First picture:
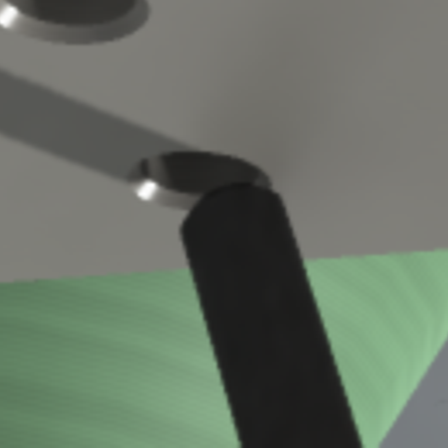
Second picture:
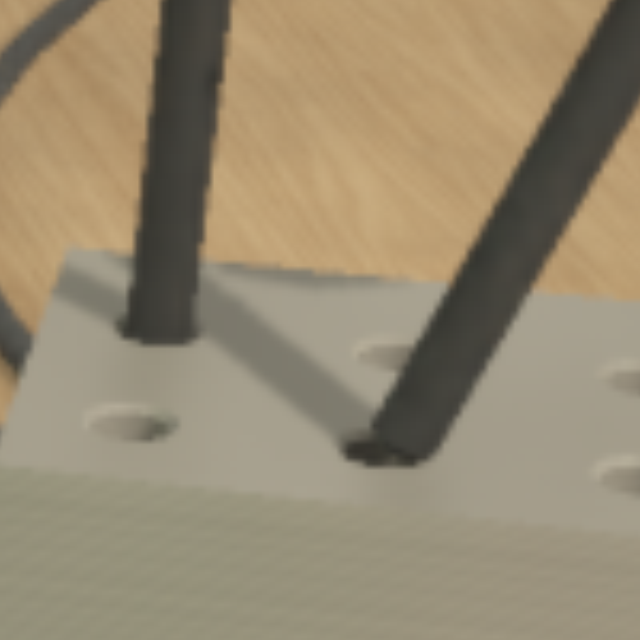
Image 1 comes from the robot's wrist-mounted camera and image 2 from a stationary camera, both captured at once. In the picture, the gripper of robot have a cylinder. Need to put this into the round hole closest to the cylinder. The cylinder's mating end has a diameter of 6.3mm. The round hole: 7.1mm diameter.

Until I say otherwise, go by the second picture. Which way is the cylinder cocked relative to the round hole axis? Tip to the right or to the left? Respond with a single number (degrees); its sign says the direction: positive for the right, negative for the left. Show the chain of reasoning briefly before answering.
Tip at [398, 447]
30 mm back along its center line: [570, 147]
If it were straight, that would be at [448, 123]
The difference has a component of 124.7 px to the right
At about 12.25 px/mm, that's 124.7 / 12.25 = 10.2 mm
Its rear end leans asin(10.2 / 30) = 20° that way, so its tip points to the left
Final answer: -20
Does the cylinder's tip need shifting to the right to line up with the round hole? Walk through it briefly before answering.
Tip at [398, 447], round hole at [382, 448]
Gap along the axis ≈ 0.9 mm
Pushed straight in, it lands at [397, 456]
Its miss has a component of 15.9 px to the right
Scale that way ≈ 11.58 px/mm
Offset = 15.9 / 11.58 = 1.4 mm
Final answer: No
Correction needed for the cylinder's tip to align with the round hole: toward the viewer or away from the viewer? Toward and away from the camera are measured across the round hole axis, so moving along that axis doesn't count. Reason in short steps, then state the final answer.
The second picture: tip at [398, 447], round hole at [382, 448]
The first picture: tip at [228, 204], round hole at [199, 182]
Let g be the gap along the axis, d the offset away from the second picture's camera, and s the offset to the right in the second picture
s ≈ 1.4 mm
In the second picture it looks 0.2 mm out along the axis: 0.92 g + 0.4 d = 0.2
In the first picture it looks 1.2 mm out along the axis: 0.92 g - 0.37 d - 0.13 s = 1.2
Solving: g = 0.9 mm, d = -1.5 mm
Final answer: Away
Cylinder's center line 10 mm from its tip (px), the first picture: [274, 358]
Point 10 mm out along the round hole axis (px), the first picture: [188, 352]
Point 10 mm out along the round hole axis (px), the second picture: [398, 344]
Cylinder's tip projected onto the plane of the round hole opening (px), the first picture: [228, 190]
